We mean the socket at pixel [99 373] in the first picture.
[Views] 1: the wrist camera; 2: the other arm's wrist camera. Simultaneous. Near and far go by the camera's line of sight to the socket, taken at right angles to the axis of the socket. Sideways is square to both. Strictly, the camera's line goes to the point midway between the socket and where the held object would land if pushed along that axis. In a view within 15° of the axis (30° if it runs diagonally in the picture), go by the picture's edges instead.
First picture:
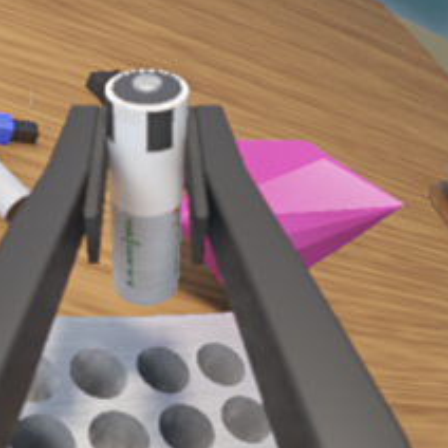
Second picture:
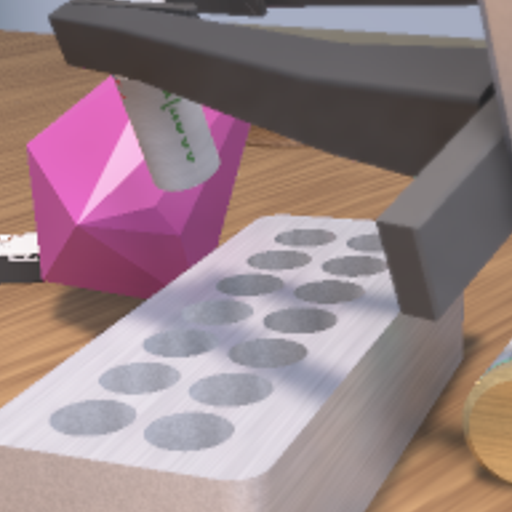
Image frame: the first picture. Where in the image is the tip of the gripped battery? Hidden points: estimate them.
[145, 283]
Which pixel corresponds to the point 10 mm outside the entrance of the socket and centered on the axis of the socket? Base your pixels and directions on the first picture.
[113, 352]
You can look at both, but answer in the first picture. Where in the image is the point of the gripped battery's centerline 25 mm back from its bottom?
[146, 197]
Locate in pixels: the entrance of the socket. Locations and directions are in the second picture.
[217, 312]
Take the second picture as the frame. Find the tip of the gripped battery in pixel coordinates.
[186, 172]
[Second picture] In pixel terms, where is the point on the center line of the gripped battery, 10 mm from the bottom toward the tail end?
[171, 131]
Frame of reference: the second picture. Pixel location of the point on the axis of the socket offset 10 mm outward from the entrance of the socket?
[215, 266]
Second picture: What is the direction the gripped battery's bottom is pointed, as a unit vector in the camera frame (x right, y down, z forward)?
[0.31, 0.77, 0.56]
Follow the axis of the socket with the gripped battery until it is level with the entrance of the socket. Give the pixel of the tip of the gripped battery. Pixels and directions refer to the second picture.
[194, 305]
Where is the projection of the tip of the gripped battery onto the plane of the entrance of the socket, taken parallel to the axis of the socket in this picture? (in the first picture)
[101, 352]
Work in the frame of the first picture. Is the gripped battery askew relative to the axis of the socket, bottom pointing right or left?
Right
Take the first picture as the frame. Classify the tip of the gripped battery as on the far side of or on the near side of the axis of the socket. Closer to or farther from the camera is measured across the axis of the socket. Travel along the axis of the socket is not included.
Far side
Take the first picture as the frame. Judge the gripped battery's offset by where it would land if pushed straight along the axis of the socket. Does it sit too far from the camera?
Yes.
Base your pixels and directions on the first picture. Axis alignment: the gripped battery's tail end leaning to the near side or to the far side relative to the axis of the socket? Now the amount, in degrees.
9.1° to the near side
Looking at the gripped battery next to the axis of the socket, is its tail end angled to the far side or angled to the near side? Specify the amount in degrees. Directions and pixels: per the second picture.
16.4° to the near side
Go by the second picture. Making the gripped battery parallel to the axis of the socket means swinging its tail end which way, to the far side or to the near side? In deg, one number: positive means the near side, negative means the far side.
-16.4
